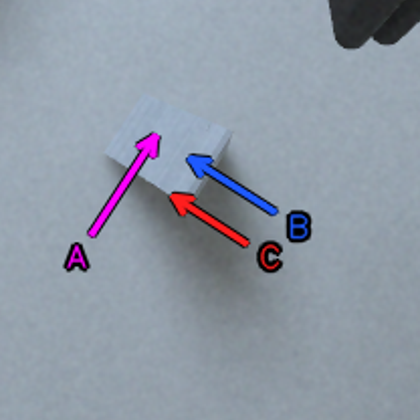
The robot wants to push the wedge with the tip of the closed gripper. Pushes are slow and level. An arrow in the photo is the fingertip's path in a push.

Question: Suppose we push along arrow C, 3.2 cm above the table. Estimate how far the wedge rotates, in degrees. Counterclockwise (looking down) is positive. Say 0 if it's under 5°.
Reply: -37
